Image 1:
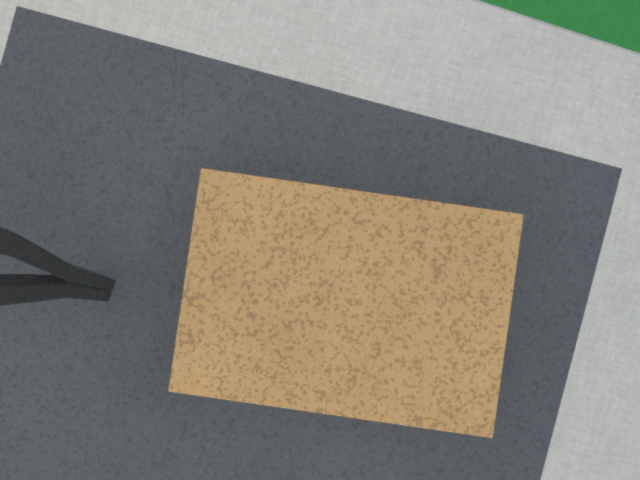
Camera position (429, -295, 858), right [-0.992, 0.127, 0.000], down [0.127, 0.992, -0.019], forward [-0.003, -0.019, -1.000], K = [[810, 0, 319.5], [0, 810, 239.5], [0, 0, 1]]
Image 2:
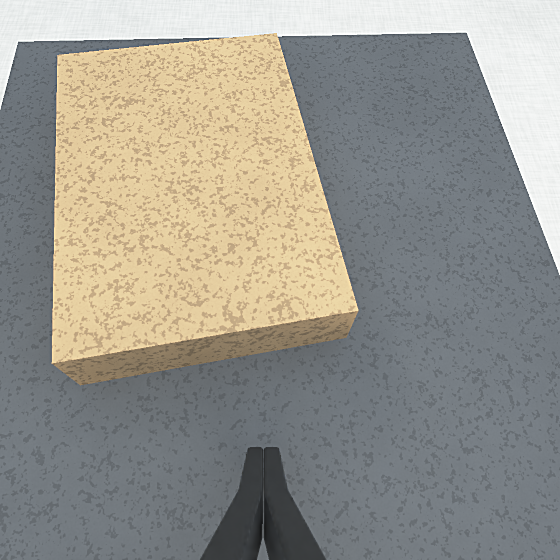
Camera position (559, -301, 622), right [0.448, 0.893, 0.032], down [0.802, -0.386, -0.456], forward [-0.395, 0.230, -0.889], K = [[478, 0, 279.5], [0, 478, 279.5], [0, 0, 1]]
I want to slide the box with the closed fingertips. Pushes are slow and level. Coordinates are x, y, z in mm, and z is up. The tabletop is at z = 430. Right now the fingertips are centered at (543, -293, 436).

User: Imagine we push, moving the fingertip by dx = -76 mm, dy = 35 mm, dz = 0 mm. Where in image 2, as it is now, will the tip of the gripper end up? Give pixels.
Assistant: (260, 268)

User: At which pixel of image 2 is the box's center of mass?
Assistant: (191, 186)

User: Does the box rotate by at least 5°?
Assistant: Yes

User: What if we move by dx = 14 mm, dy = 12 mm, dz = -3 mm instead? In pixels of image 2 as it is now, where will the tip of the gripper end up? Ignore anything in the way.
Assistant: (310, 491)
